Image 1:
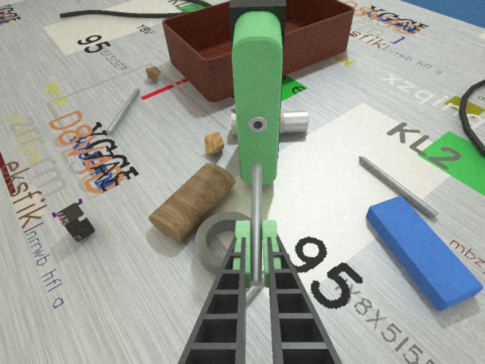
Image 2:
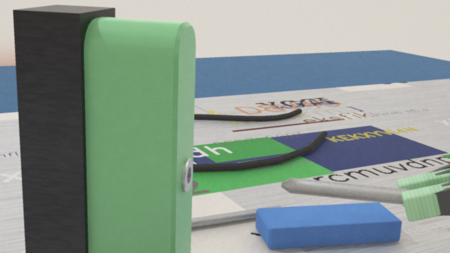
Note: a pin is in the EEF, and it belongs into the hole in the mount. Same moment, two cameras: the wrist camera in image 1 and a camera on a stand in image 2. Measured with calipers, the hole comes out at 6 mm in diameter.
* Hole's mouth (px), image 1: (257, 125)
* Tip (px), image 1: (257, 163)
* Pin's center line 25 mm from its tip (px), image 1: (256, 199)
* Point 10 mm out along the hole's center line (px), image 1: (257, 135)
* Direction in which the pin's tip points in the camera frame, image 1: [0.04, -0.75, 0.66]
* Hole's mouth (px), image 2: (189, 175)
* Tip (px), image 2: (281, 184)
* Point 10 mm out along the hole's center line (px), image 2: (216, 177)
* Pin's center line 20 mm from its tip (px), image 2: (339, 190)
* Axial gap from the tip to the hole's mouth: 33.1 mm
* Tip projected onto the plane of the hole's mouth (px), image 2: (189, 175)
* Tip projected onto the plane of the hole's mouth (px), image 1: (257, 125)
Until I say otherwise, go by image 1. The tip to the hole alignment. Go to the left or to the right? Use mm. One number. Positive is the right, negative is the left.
0.0
